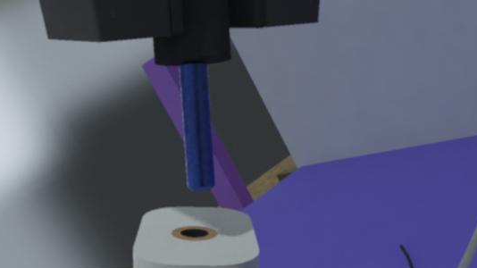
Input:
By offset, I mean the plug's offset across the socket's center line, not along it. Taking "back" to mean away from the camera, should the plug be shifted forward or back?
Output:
back
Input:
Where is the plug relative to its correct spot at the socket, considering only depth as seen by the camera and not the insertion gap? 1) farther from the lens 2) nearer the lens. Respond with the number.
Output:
2
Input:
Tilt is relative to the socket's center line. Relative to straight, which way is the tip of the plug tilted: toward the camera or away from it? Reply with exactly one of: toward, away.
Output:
toward
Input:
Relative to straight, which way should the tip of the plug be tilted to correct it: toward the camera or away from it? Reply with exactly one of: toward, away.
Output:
away
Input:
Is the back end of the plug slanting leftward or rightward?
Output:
It slants leftward.
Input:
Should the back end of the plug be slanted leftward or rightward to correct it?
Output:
It should be slanted rightward.
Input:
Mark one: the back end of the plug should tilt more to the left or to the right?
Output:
right
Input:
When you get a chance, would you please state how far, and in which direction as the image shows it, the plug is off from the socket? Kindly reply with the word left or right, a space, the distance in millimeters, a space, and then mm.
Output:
right 1.0 mm
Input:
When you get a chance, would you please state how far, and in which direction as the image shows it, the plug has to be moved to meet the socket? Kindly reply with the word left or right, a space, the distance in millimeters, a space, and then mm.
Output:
left 1.0 mm
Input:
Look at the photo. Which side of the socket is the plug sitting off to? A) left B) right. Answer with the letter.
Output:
B
